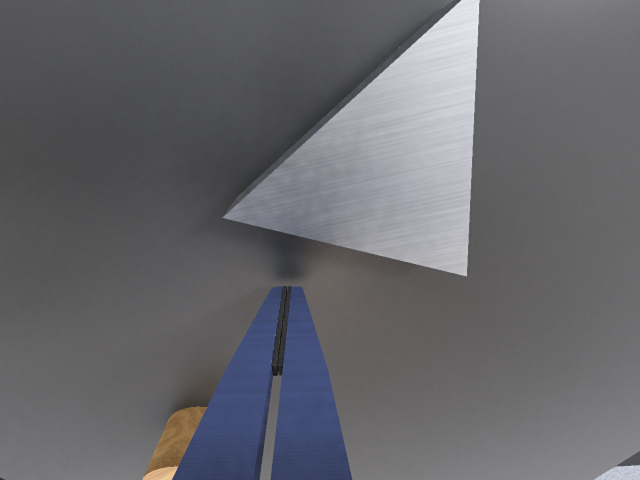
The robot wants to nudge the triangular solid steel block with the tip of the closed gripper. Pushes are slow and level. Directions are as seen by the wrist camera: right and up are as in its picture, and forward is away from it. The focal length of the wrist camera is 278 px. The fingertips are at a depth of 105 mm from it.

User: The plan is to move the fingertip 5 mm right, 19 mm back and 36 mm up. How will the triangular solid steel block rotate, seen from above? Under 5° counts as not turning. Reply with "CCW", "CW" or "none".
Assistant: CW

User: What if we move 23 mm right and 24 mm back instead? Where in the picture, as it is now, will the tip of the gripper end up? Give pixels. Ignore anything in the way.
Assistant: [357, 305]
